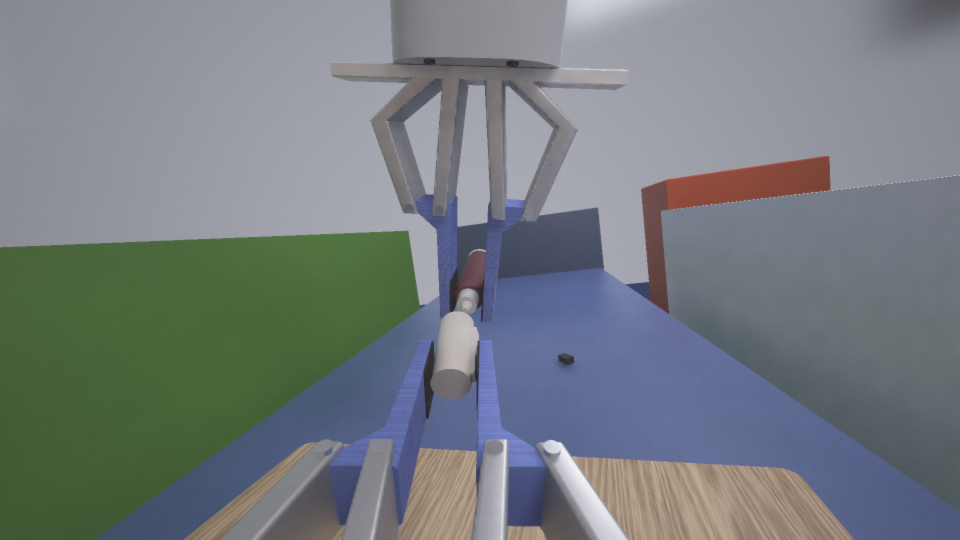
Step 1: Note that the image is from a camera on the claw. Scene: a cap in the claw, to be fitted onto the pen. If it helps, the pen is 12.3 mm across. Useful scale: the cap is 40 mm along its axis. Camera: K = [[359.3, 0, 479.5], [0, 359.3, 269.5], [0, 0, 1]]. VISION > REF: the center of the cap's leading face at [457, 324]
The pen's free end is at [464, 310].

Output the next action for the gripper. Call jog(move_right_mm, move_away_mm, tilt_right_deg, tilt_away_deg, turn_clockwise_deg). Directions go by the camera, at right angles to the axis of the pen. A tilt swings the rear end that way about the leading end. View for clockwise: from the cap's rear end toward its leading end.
jog(1.6, -1.4, -6, -2, 0)

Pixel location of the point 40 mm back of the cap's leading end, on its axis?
[451, 384]

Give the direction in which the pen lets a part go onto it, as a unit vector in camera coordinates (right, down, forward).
[0.11, -0.40, 0.91]

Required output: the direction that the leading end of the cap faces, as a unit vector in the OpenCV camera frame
[0.01, -0.46, 0.89]

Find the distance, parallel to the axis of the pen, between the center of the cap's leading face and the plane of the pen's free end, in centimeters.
1.25 cm

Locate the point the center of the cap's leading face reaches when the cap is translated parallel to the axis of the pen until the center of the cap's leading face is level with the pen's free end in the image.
[461, 312]

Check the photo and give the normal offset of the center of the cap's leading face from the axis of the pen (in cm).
0.21 cm
